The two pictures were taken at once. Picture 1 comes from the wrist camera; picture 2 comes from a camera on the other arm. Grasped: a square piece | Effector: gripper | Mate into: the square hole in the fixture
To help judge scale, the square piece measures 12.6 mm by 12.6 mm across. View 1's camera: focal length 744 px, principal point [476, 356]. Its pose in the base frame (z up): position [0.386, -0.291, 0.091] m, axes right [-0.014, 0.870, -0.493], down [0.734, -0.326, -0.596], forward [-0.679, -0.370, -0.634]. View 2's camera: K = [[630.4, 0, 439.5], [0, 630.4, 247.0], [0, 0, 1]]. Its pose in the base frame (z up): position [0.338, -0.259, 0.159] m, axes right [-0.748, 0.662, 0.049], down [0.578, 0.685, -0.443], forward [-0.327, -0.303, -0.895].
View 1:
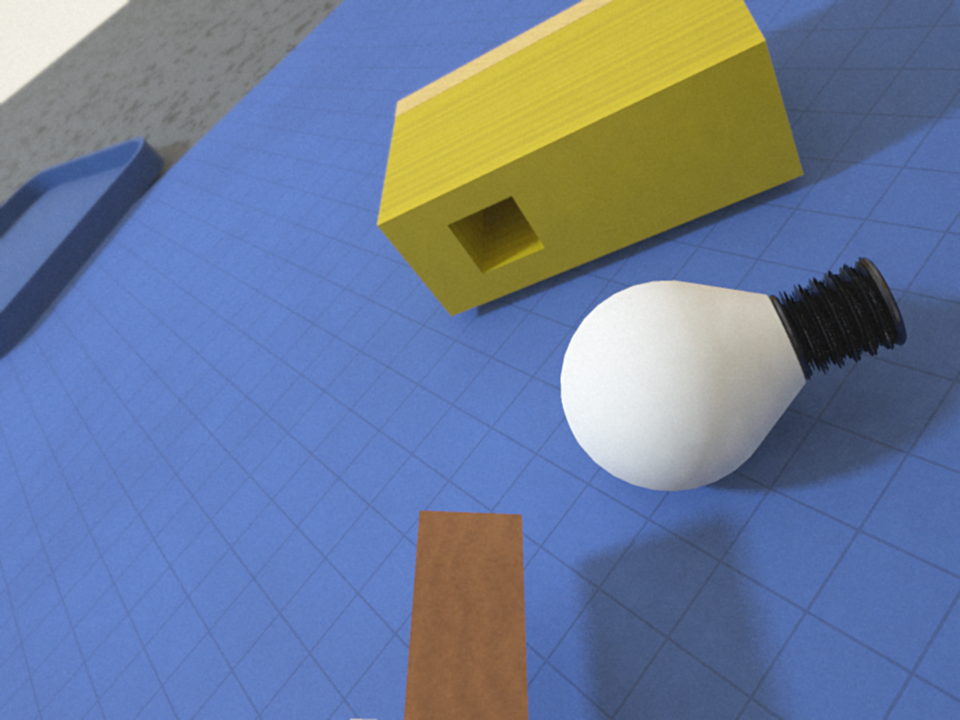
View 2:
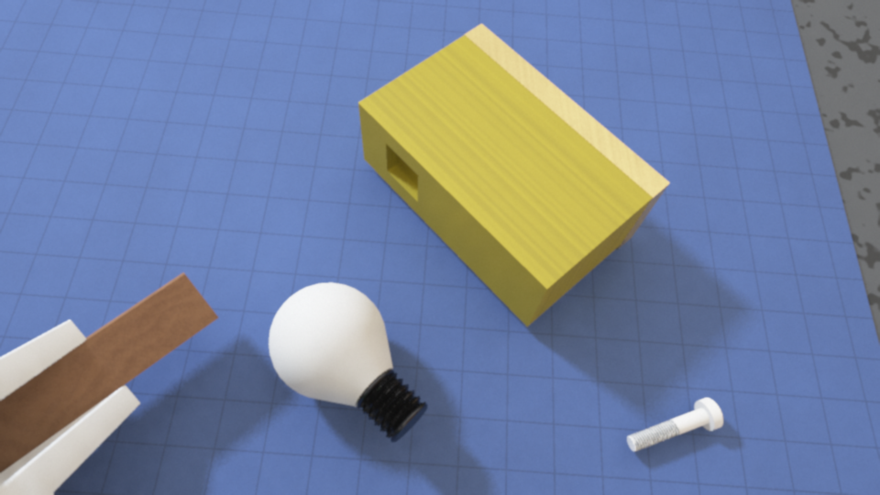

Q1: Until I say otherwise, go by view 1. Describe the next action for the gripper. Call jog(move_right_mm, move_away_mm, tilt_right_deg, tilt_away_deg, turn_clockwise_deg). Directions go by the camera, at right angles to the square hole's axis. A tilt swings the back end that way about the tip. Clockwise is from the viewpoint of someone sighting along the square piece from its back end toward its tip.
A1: jog(3.8, -2.5, 0, 0, -33)

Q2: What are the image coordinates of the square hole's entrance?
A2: [496, 236]

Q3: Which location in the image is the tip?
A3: [468, 537]

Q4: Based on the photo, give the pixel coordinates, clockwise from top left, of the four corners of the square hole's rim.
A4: [447, 225], [511, 195], [544, 247], [482, 273]

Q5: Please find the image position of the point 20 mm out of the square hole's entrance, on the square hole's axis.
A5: [497, 313]

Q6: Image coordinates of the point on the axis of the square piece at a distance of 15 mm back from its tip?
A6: [465, 655]

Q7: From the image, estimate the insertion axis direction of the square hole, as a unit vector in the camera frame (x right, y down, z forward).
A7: [0.01, -0.73, 0.68]

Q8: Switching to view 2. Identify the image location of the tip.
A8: [200, 294]

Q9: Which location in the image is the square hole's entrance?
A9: [401, 173]

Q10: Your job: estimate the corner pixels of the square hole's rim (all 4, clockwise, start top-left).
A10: [385, 143], [418, 175], [417, 201], [387, 170]

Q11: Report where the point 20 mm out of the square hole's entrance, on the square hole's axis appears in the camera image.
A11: [342, 215]

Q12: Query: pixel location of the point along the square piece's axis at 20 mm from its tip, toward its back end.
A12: [124, 346]

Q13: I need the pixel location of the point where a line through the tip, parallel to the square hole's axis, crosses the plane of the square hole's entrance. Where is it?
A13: [391, 162]

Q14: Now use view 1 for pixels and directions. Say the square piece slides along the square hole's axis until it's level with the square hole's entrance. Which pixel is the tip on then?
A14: [475, 247]
